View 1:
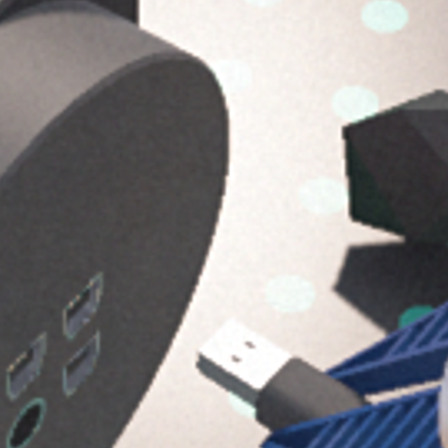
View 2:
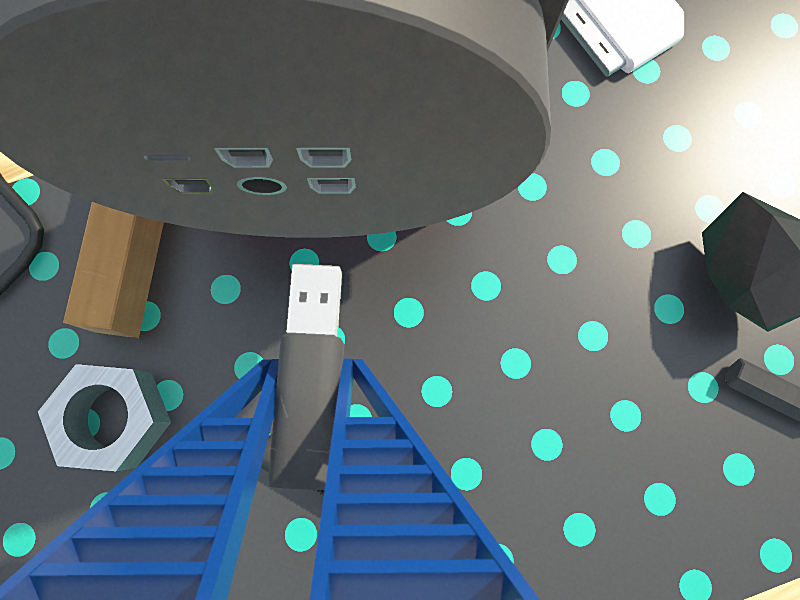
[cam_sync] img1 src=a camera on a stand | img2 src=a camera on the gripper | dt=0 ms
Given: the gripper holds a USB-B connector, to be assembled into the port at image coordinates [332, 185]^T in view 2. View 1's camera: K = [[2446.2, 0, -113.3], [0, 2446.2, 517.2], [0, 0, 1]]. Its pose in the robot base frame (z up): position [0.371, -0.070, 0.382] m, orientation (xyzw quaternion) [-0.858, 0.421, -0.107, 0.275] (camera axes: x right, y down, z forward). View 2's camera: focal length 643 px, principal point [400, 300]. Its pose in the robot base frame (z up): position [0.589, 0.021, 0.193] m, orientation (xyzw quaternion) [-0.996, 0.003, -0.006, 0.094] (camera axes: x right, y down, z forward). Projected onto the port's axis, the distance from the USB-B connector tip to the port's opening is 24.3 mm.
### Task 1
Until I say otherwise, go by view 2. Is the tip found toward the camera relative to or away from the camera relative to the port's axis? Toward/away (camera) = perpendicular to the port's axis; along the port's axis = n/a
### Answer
toward
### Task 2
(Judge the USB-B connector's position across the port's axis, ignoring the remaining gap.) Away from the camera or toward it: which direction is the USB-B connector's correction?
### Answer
Away from the camera.
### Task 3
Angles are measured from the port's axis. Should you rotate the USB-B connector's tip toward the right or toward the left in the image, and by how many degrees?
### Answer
Toward the left, 4°
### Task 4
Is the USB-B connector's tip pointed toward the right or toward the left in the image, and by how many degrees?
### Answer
Toward the right, 4°
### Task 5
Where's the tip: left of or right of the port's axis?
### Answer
left
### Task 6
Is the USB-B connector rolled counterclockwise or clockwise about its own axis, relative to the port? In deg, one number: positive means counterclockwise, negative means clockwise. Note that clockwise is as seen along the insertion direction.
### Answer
1
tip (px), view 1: [211, 347]
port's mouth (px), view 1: [80, 366]
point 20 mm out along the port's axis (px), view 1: [180, 424]
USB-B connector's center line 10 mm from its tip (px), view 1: [263, 380]
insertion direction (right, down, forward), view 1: [-0.78, -0.49, 0.38]
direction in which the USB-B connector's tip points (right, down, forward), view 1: [-0.74, -0.53, 0.41]
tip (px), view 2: [318, 269]
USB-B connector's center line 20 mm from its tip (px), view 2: [309, 385]
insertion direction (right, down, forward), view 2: [-0.01, -0.98, 0.19]
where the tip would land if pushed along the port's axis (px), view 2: [321, 139]
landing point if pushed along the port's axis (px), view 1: [83, 275]
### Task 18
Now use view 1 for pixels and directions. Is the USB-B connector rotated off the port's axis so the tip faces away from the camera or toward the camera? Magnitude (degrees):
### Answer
2° away
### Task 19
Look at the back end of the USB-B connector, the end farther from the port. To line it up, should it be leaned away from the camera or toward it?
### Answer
Away
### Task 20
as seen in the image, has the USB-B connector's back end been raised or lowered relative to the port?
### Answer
it's been lowered.
